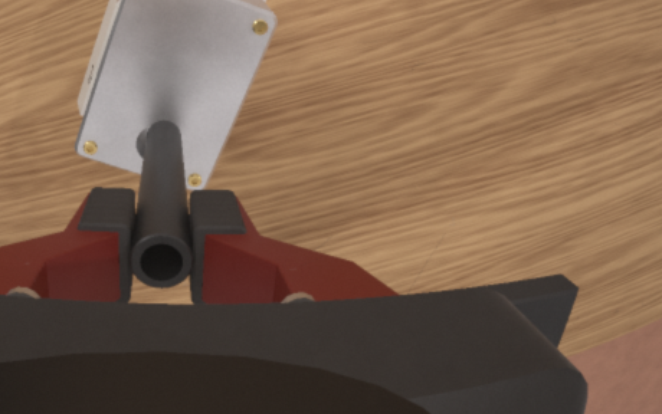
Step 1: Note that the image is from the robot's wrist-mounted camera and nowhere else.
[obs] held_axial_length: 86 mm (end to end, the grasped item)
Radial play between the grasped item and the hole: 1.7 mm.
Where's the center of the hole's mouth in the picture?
[158, 144]
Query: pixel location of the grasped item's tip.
[163, 137]
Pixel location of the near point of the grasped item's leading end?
[164, 120]
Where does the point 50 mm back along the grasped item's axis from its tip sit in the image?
[162, 191]
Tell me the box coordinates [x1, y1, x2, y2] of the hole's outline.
[136, 124, 180, 164]
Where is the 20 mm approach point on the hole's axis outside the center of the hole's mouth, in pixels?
[156, 174]
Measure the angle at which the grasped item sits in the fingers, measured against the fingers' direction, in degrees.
0°
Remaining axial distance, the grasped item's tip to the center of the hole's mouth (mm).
1.2 mm
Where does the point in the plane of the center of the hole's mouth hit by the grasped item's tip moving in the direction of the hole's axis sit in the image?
[163, 135]
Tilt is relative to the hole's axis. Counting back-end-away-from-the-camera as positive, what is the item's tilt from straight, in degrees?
-11 degrees
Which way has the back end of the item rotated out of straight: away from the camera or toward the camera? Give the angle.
Toward the camera, 11°
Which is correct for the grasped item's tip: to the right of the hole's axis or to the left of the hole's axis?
Right
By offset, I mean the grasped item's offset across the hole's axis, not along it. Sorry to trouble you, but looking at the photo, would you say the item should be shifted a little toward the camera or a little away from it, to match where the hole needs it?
away
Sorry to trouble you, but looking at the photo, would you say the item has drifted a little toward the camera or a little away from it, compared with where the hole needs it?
toward
